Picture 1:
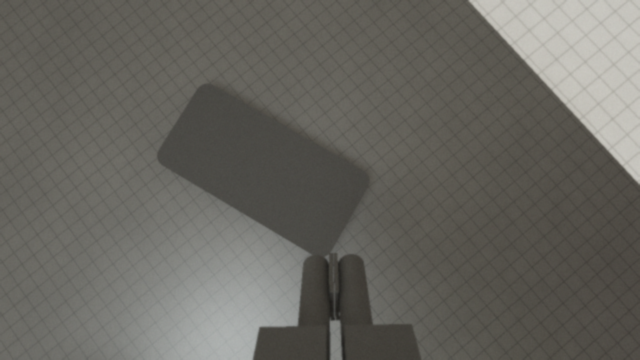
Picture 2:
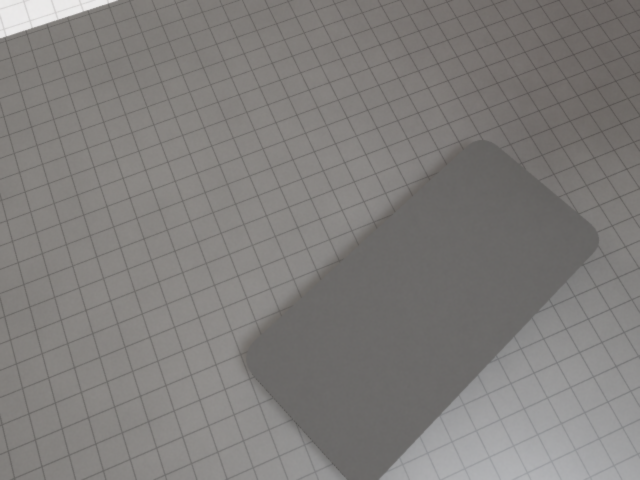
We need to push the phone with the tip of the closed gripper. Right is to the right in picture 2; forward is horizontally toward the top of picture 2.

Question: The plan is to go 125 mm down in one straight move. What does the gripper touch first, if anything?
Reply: The phone
